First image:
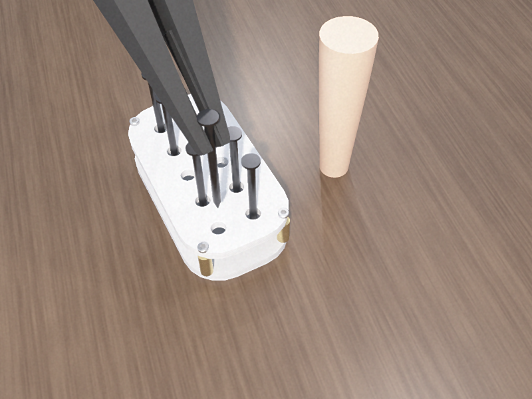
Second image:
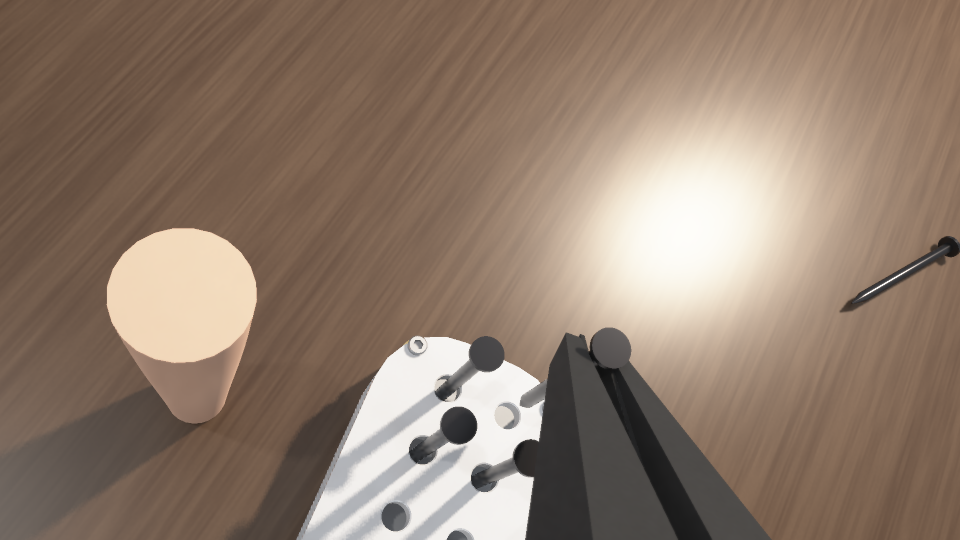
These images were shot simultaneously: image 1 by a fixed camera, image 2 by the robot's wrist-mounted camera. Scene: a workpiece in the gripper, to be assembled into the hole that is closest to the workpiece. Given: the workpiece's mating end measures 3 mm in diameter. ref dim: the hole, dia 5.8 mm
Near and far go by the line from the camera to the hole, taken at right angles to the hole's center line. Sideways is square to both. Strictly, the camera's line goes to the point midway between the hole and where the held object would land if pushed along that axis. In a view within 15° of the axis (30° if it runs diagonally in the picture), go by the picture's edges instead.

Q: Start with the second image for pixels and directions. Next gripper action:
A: It's lined up and straight, so guide it straight in.
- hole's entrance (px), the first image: (218,227)
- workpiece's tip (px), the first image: (217,208)
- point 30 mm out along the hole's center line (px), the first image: (212,175)
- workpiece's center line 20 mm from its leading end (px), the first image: (213,171)
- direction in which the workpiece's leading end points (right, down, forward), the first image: [0.01, 0.61, 0.79]
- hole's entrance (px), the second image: (507,415)
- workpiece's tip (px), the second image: (520,405)
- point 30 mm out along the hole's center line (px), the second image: (557,385)
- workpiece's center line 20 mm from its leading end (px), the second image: (554,383)
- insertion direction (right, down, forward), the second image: [-0.28, 0.34, 0.90]
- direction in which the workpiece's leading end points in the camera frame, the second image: [-0.27, 0.34, 0.90]
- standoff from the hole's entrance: 11.2 mm
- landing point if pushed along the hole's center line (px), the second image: (503,415)
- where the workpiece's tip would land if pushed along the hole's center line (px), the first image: (220,226)
